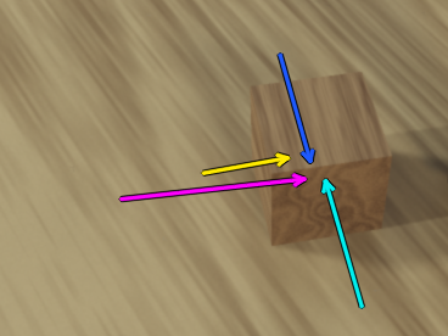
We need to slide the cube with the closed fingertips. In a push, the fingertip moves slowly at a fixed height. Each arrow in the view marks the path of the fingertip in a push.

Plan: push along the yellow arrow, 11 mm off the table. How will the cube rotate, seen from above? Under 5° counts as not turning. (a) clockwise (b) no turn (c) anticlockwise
a
